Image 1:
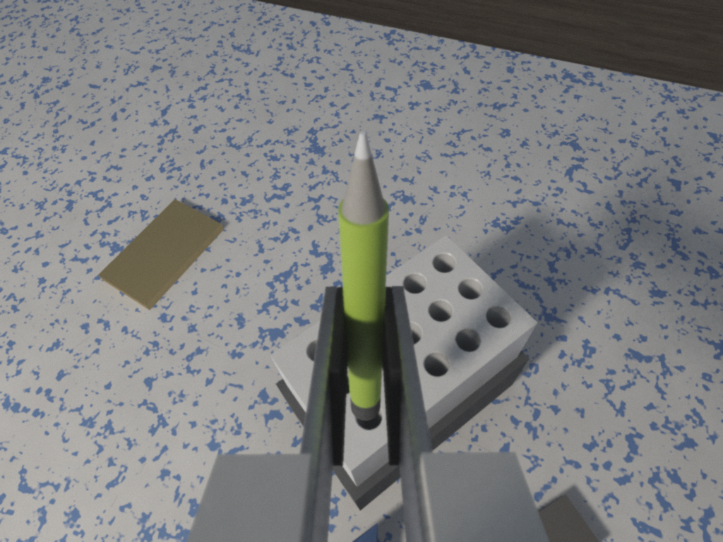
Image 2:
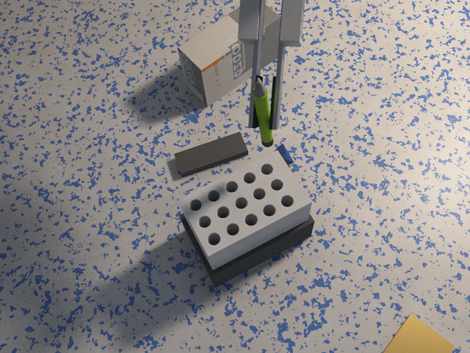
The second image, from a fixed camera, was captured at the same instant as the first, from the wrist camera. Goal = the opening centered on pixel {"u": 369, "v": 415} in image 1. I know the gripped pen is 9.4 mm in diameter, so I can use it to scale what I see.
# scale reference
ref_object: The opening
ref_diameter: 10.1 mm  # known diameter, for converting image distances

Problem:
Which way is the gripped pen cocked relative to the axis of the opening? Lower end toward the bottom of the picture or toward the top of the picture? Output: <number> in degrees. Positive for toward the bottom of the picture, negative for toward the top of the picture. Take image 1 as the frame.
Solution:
9
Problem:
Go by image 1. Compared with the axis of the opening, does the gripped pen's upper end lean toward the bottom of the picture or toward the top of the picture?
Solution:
up
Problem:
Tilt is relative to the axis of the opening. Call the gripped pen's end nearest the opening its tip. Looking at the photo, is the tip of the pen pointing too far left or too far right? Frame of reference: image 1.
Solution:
It's pointing too far left.
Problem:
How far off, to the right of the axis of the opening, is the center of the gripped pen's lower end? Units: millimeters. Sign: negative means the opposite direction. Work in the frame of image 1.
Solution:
0
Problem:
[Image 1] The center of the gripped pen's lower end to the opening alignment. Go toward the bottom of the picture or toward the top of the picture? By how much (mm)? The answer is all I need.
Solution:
up, 6 mm
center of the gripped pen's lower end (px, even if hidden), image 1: [365, 407]
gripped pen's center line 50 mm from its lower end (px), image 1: [364, 318]
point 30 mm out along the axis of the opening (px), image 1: [365, 391]
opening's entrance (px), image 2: [266, 169]
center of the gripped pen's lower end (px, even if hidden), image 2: [267, 142]
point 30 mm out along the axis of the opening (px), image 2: [266, 152]
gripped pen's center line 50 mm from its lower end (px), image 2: [263, 115]
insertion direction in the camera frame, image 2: [0.06, 0.45, 0.89]
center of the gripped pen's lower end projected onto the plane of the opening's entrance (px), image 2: [267, 162]
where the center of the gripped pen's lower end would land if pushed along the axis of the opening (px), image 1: [369, 433]
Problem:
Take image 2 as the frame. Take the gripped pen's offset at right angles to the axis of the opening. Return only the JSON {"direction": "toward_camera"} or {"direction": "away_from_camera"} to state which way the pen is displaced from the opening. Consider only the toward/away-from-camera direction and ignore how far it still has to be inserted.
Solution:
{"direction": "away_from_camera"}
